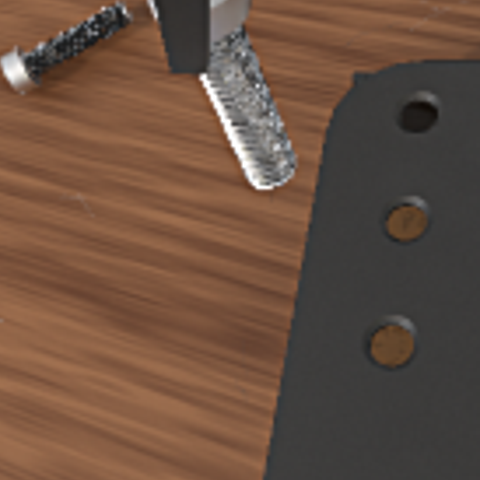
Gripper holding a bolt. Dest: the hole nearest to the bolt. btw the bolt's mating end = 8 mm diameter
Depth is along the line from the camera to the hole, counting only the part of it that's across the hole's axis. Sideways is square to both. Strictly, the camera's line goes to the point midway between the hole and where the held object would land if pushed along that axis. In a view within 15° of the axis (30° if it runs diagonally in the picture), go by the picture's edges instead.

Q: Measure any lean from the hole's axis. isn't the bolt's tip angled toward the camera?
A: yes
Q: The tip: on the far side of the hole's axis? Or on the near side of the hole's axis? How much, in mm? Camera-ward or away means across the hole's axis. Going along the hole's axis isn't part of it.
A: 4.1 mm to the far side
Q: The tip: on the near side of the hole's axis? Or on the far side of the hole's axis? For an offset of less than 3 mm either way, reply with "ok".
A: far side
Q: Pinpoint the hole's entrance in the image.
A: (390, 342)
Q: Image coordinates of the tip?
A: (271, 168)
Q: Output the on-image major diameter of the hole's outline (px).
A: 43
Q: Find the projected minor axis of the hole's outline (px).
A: 42
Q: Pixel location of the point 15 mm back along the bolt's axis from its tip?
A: (243, 100)
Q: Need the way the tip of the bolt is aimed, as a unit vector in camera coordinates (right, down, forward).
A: [0.28, 0.72, 0.64]
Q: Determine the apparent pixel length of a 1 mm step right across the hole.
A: 5.3
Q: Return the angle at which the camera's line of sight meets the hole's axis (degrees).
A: 23.8
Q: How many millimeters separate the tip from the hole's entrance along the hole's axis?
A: 63.2 mm
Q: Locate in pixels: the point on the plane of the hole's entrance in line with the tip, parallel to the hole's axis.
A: (356, 336)
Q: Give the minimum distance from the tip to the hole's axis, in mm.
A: 6.7
